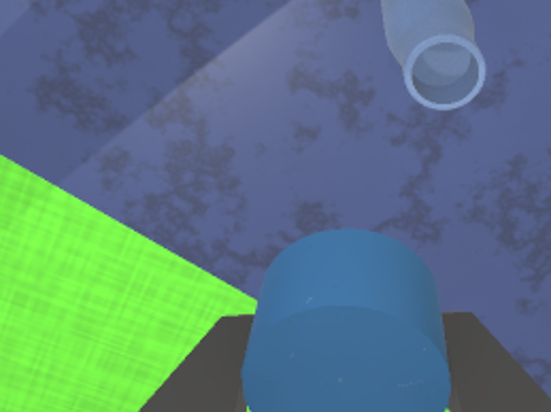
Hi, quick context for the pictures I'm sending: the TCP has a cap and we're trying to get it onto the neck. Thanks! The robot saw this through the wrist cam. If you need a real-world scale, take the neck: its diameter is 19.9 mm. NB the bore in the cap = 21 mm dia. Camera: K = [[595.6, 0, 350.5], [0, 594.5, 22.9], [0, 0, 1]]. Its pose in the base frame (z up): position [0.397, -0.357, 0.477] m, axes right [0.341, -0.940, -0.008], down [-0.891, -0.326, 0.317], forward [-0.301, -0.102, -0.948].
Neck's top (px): [445, 73]
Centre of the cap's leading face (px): [349, 300]
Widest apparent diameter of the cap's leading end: 178 px
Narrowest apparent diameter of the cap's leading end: 138 px
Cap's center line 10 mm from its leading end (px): [346, 360]
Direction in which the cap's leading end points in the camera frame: [0.03, -0.34, 0.94]
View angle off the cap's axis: 44.8°
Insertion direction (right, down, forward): [0.01, -0.32, 0.95]
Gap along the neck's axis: 63.9 mm
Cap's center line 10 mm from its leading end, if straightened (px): [348, 359]
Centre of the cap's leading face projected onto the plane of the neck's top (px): [352, 103]
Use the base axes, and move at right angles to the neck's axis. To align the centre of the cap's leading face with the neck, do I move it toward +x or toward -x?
+x
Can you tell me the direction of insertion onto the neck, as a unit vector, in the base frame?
[0.00, 0.00, -1.00]
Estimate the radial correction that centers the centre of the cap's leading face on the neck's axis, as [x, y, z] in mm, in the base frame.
[15.1, -18.4, 0.0]
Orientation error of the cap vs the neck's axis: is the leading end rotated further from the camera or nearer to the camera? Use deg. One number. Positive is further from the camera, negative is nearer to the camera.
-1.0
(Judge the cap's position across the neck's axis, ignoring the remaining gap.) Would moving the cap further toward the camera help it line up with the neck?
Yes
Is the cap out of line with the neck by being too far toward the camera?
No
